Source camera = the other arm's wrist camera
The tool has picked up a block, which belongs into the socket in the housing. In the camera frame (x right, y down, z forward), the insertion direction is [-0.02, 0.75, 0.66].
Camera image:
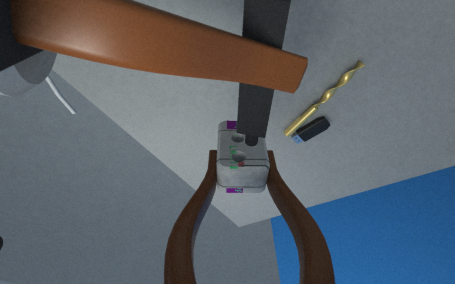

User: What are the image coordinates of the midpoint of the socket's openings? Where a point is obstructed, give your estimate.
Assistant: (238, 146)
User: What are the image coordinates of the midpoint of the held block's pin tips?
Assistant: (253, 132)
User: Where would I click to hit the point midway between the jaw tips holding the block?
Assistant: (275, 64)
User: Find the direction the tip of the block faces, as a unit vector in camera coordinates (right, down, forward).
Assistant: [-0.02, 0.69, 0.73]
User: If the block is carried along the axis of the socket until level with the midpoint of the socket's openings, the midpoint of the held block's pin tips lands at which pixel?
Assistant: (252, 143)
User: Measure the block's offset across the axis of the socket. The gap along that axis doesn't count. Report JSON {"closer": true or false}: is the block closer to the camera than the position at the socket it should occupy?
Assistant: {"closer": false}
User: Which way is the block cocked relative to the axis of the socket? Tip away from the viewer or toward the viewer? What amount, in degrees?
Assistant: away, 5°
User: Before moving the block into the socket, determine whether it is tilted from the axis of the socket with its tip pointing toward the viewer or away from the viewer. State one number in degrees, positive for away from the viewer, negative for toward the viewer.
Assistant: 5
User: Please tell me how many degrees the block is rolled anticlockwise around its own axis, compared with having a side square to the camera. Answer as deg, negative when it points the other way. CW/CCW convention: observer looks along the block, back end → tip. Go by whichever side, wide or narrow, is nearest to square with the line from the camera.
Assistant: -4
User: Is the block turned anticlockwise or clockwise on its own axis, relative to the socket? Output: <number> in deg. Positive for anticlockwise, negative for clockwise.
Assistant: -13
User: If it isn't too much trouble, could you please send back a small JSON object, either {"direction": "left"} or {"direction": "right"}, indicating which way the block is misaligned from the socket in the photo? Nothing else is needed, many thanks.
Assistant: {"direction": "right"}
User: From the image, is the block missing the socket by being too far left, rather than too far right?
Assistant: No
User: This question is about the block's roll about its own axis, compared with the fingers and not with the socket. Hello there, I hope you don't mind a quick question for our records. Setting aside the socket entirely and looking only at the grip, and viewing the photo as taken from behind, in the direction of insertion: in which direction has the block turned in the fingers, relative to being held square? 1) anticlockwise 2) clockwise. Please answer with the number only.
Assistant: 2
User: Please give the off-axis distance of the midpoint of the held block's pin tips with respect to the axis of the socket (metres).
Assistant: 0.009 m
